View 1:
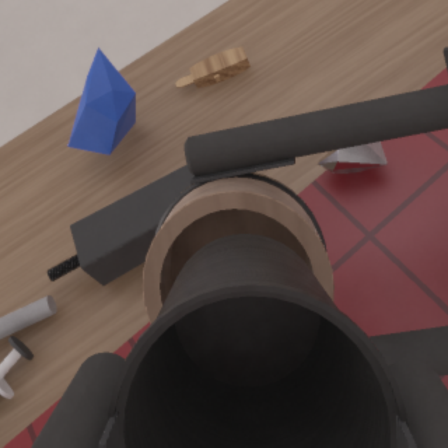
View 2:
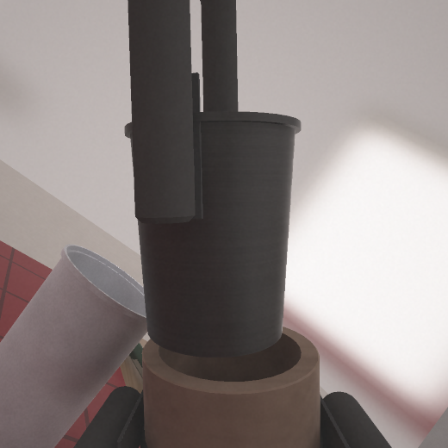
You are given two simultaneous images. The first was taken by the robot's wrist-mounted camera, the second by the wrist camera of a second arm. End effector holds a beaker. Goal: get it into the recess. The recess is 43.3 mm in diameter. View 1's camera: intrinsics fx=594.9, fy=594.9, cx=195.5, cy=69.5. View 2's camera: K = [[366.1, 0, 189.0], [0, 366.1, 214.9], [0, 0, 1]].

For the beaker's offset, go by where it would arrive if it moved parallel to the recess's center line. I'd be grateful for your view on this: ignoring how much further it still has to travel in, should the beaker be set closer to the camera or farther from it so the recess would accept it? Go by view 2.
farther

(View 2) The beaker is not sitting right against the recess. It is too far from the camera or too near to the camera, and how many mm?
Too near to the camera, by 1.7 mm.

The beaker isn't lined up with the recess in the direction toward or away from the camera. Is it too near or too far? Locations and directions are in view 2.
Too near

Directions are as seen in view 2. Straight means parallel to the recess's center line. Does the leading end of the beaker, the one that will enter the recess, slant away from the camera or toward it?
away

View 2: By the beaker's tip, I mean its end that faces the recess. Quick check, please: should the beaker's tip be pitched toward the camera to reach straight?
Yes

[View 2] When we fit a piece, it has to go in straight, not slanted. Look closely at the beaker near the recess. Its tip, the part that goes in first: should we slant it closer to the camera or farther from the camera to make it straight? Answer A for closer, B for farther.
A

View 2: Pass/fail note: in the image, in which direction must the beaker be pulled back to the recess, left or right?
Right

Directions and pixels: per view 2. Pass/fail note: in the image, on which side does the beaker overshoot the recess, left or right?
Left
